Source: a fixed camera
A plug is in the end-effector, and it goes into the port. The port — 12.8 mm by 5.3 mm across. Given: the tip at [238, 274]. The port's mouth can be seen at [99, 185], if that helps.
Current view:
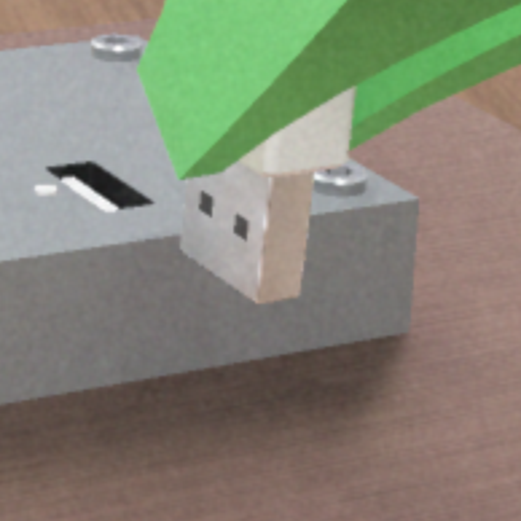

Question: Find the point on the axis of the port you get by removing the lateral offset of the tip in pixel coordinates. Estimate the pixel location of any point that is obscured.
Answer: [99, 180]
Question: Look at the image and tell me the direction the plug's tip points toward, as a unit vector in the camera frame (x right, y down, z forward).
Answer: [-0.11, 0.95, 0.29]
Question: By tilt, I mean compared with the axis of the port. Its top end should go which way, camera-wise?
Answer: Away from the camera.
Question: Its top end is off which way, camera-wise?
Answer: Toward the camera.
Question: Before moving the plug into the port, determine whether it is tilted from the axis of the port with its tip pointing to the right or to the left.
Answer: left
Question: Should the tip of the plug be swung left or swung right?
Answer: It should be swung right.
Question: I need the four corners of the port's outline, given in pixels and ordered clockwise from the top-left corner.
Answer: [42, 167], [93, 160], [157, 204], [105, 211]
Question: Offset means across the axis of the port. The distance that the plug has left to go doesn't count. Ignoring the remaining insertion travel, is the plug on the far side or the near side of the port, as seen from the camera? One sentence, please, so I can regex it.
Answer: It is on the near side.
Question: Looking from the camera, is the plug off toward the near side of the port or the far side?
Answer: Near side
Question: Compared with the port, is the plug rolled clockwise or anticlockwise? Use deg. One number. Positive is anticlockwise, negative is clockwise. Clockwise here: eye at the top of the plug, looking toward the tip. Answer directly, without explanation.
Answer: 4
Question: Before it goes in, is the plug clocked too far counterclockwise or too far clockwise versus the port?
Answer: counterclockwise
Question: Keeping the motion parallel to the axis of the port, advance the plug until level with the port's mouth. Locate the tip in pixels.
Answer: [238, 280]
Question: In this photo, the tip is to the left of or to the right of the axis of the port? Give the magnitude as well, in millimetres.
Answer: right, 13 mm
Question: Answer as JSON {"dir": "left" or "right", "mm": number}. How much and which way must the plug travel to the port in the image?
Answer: {"dir": "left", "mm": 13}
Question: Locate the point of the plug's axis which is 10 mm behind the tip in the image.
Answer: [251, 163]
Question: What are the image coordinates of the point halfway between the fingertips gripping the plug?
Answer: [238, 116]
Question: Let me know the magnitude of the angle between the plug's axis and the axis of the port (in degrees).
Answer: 4 degrees
